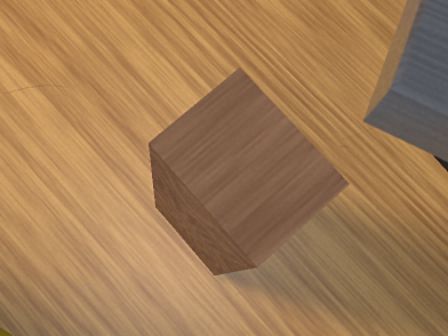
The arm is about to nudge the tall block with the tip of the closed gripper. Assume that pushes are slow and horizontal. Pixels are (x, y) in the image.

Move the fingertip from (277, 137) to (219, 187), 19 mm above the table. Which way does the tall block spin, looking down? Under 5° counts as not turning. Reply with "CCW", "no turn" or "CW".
CCW
